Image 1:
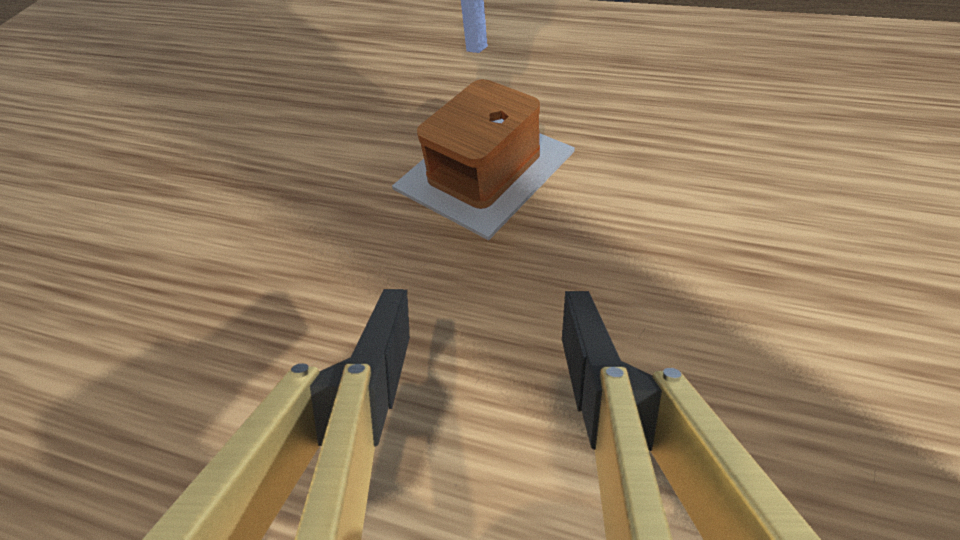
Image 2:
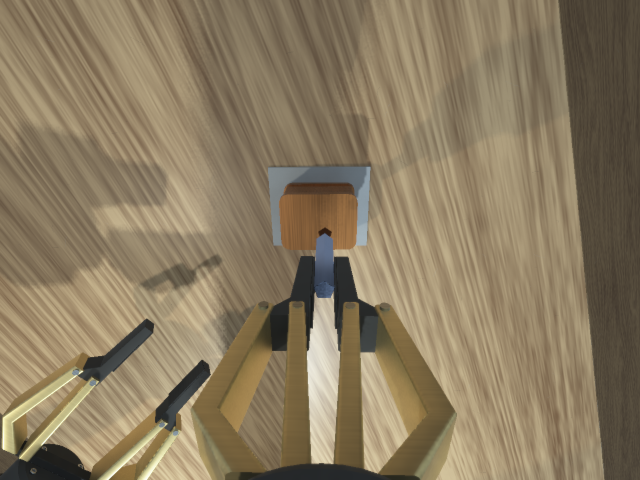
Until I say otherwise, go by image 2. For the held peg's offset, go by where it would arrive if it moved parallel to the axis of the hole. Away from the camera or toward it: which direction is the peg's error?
Toward the camera.
